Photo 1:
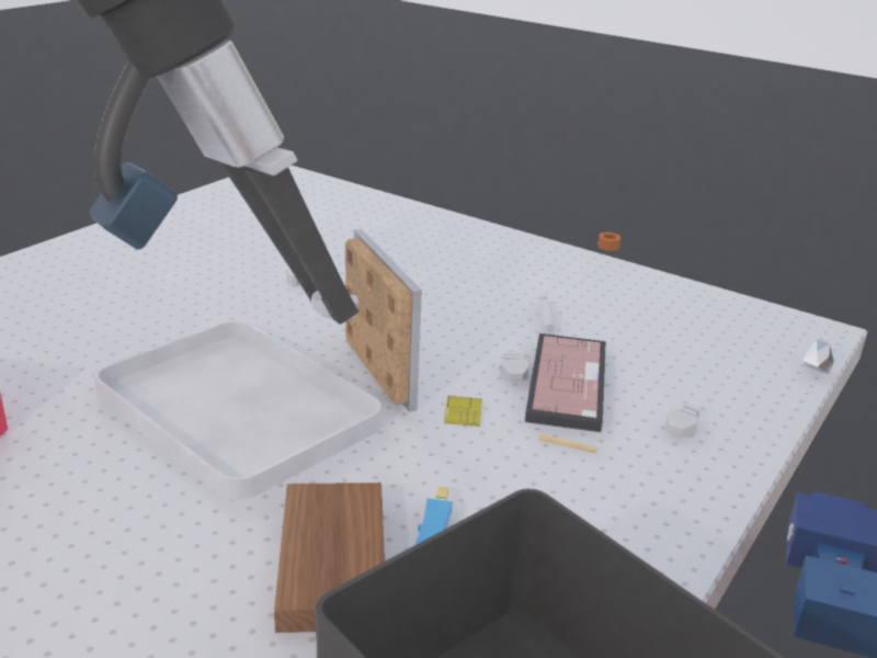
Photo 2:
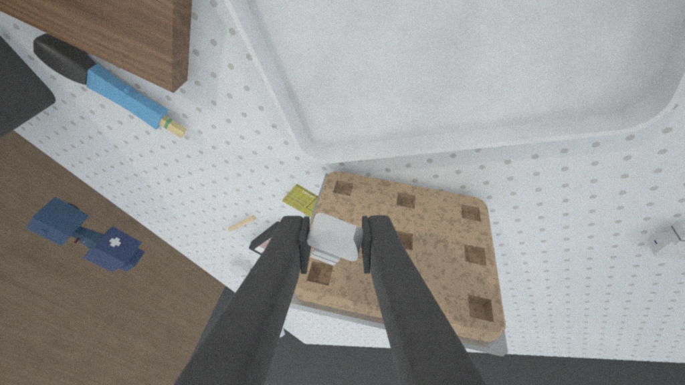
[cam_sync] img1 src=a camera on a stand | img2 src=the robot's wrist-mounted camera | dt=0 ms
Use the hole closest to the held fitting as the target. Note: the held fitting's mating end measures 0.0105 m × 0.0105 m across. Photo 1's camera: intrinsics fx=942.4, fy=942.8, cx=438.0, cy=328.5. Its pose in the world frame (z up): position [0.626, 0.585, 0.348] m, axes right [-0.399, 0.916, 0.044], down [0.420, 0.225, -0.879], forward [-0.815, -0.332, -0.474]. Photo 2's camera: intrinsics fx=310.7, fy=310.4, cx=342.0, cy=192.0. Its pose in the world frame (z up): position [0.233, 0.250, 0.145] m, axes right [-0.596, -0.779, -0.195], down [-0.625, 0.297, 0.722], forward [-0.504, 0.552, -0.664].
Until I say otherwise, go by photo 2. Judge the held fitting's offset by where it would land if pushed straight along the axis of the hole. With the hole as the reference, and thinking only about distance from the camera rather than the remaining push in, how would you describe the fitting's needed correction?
Further from the camera
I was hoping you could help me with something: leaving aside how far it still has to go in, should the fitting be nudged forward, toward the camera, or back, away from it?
back
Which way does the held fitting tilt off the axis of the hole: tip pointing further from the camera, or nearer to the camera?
Further
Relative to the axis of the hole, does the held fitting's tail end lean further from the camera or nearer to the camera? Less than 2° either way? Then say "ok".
Nearer
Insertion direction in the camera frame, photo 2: [-0.07, 0.66, 0.74]
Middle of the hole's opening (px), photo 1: (391, 303)
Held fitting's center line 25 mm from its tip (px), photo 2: (341, 230)
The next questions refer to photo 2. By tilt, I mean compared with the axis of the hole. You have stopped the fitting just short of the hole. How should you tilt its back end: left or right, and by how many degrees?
Left, 12°
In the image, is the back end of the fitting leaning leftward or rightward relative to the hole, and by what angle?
Rightward, 12°
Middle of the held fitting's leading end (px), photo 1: (356, 306)
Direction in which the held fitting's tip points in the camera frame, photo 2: [-0.27, 0.44, 0.86]
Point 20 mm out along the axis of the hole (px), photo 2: (321, 251)
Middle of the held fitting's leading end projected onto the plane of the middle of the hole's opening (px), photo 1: (390, 301)
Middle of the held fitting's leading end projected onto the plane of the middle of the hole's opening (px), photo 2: (324, 275)
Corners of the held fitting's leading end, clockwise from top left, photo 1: (356, 296), (358, 303), (355, 317), (353, 309)
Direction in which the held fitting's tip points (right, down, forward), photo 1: [0.95, 0.13, 0.27]
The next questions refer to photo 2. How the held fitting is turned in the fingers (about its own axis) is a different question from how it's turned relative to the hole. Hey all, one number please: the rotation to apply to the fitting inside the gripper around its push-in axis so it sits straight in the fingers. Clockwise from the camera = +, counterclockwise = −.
-17°
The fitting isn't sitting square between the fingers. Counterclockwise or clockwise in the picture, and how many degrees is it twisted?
Clockwise, 17°
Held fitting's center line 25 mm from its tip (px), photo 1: (316, 301)
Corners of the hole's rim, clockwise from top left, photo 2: (312, 260), (333, 265), (328, 285), (306, 280)
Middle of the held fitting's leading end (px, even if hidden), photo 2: (325, 250)
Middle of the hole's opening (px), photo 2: (320, 273)
